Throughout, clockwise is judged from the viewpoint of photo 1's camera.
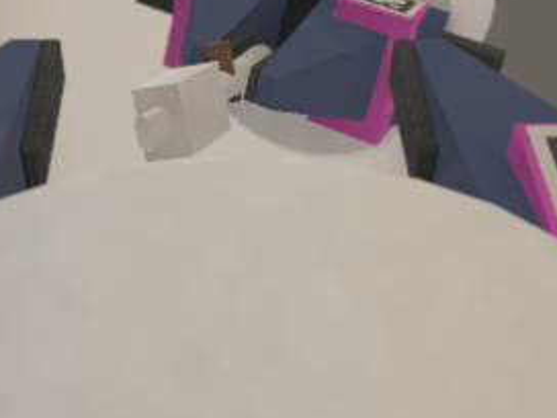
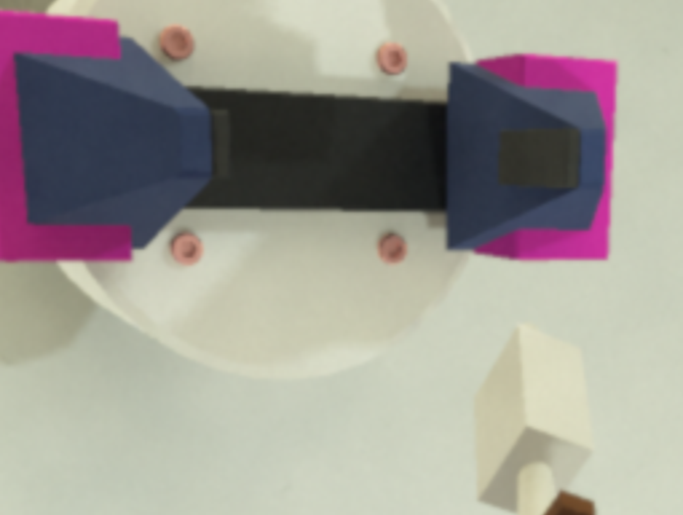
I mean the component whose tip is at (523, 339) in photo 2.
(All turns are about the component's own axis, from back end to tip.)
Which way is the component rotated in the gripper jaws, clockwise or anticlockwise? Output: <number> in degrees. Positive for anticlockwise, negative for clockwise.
28
